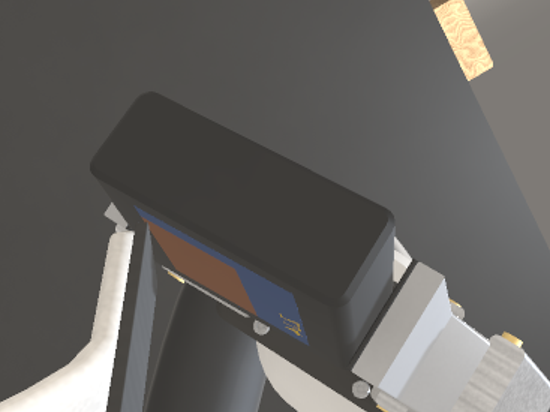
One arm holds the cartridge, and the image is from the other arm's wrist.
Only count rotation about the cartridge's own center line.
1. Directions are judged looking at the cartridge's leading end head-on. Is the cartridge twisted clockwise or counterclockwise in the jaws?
counterclockwise
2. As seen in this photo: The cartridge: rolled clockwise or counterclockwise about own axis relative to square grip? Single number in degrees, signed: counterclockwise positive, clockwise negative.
2.1
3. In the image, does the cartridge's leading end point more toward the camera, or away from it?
toward
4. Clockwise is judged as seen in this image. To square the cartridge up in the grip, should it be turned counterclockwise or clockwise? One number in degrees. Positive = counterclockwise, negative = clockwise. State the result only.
-2.1
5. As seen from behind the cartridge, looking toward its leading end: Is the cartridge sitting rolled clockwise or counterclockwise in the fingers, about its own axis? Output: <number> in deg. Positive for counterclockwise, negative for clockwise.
-2.1
